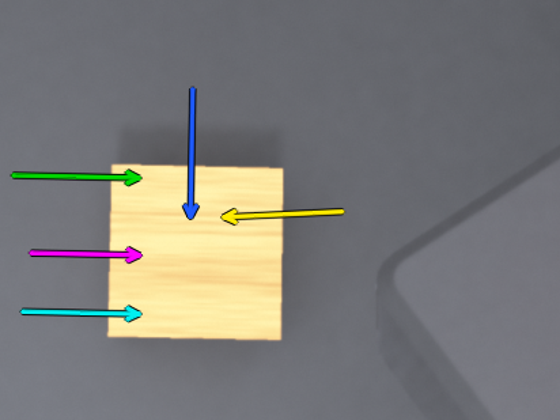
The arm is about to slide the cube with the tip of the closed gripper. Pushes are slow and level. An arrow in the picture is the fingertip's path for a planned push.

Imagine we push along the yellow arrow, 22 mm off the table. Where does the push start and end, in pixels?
From (342, 211) to (224, 217)

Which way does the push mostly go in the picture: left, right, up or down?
left

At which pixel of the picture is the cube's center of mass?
(192, 256)

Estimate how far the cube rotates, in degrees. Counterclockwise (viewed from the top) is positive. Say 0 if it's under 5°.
25
